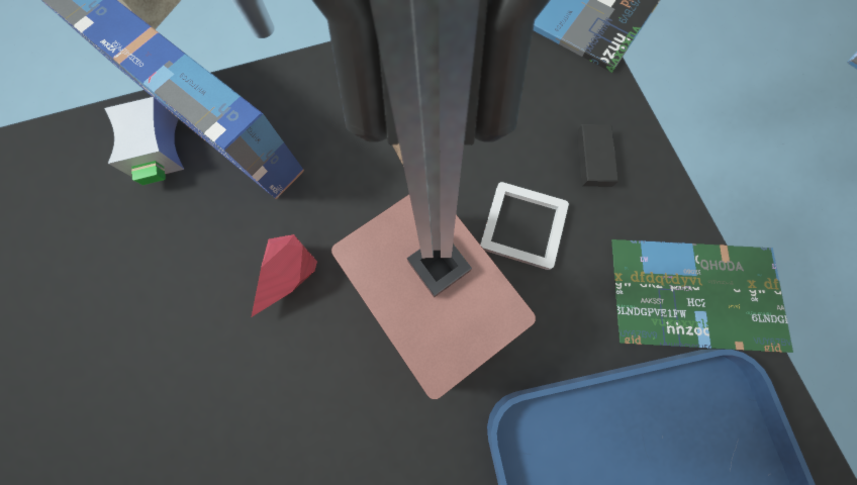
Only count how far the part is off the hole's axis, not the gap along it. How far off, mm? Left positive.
1.3 mm
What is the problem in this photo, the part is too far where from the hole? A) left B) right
A
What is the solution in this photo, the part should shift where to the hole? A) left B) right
B
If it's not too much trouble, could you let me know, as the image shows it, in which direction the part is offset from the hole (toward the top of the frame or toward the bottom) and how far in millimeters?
Toward the top of the frame, 1.9 mm
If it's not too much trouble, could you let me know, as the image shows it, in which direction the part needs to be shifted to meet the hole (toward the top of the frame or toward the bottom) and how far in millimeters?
Toward the bottom of the frame, 1.9 mm
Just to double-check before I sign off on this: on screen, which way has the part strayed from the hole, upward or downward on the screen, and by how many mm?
Upward, 1.9 mm
